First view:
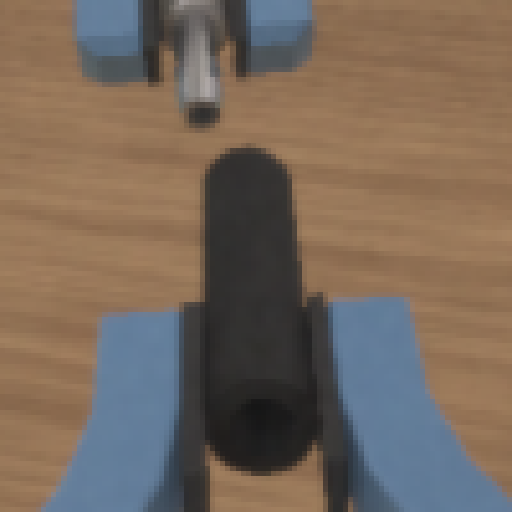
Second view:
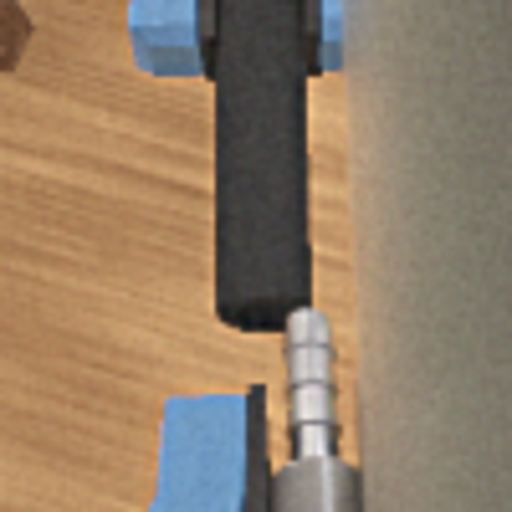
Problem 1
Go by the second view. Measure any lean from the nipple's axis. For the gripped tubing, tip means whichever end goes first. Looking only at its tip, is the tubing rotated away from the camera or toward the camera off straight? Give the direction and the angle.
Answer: Away from the camera, 11.1°
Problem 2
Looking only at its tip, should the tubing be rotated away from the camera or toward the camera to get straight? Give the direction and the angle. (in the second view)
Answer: Toward the camera, 11.1°
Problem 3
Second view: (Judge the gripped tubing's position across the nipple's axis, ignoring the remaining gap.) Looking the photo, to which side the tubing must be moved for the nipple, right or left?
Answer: Right
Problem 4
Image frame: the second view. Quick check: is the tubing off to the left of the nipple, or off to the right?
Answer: It's off to the left.
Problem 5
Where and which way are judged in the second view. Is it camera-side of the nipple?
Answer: No.
